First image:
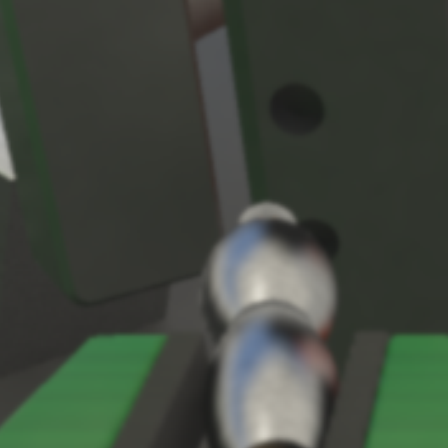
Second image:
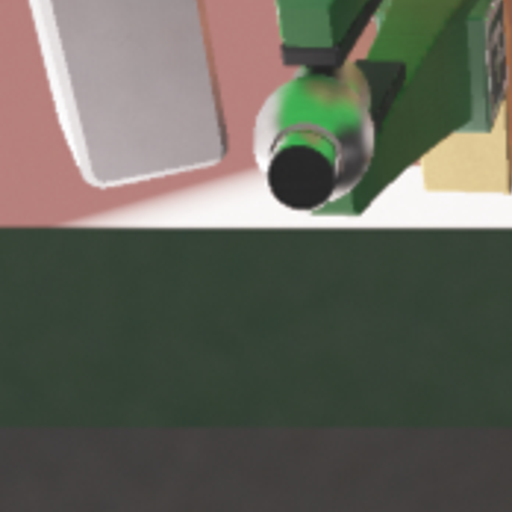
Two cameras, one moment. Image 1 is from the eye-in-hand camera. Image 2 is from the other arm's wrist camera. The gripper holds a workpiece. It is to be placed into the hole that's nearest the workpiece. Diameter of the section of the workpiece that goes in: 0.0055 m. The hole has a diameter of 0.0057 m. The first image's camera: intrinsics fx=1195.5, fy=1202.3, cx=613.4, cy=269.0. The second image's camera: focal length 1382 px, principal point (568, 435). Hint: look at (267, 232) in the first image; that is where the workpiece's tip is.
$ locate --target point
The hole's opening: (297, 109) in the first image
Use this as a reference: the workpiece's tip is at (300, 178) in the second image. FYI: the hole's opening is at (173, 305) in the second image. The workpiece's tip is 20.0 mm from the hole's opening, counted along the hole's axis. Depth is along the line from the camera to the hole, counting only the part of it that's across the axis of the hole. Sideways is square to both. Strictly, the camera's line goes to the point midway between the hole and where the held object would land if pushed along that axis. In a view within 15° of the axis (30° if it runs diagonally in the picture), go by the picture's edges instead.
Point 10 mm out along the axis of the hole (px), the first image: (285, 141)
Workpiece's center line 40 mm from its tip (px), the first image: (274, 422)
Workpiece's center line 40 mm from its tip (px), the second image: (330, 95)
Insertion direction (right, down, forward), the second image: [0.00, 0.52, -0.85]
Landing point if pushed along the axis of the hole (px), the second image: (249, 289)
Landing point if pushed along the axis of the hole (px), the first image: (292, 157)
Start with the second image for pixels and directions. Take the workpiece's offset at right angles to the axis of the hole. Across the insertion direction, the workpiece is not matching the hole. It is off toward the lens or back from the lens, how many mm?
Toward the lens, 3.6 mm.
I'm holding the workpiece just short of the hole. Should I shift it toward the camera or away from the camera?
I should shift it away from the camera.
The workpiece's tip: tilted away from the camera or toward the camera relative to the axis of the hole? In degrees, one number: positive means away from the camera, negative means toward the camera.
-10.3
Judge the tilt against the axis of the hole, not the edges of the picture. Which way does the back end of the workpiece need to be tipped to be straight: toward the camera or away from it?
The back end needs to be tipped toward the camera.
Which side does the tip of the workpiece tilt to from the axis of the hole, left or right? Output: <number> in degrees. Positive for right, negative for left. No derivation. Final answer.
0.5
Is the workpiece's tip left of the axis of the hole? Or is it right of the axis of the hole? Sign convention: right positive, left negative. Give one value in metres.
0.0039
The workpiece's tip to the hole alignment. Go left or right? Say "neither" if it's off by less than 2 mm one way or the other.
Left
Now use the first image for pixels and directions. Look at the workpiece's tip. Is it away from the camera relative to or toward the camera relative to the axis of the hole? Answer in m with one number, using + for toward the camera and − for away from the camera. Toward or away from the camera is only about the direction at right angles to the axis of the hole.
-0.0052
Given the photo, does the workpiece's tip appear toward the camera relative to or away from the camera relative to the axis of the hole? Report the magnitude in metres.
Away, 0.0052 m
